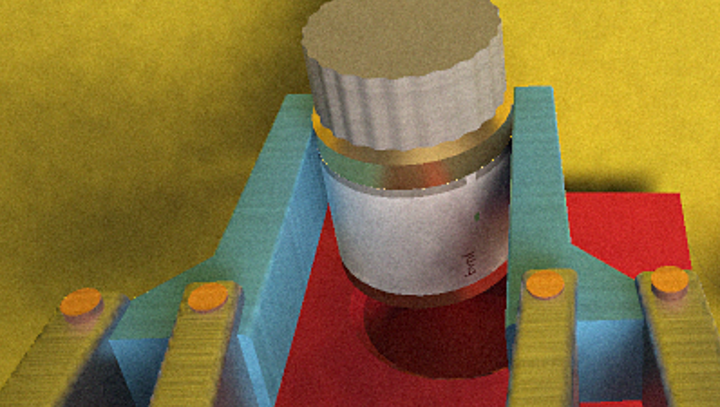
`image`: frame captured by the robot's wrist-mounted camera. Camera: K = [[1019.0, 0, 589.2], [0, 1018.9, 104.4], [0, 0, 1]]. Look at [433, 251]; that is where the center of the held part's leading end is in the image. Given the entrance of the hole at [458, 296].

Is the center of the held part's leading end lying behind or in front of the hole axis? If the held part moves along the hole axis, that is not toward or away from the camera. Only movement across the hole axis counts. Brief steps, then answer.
Leading end at [433, 251], hole at [458, 296]
Gap along the axis ≈ 6.6 mm
Pushed straight in, it lands at [435, 279]
Its miss has a component of 19.1 px away from the viewer
Scale that way ≈ 4.13 px/mm
Offset = 19.1 / 4.13 = 4.6 mm
=> Behind

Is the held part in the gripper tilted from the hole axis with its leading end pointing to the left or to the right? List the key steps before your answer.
Leading end at [433, 251]
30 mm back along its center line: [413, 106]
If it were straight, that would be at [421, 106]
The difference has a component of 8.0 px to the left
At about 6.61 px/mm, that's 8.0 / 6.61 = 1.2 mm
Its rear end leans asin(1.2 / 30) = 2° that way, so its leading end points to the right
=> Right

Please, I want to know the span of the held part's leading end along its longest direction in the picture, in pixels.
156 px

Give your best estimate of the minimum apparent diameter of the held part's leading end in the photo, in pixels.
104 px

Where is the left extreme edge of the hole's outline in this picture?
[362, 305]

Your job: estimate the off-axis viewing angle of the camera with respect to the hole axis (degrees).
45°

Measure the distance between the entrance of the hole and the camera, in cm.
17.9 cm

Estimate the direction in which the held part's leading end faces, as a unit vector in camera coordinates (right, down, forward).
[0.01, 0.82, 0.57]
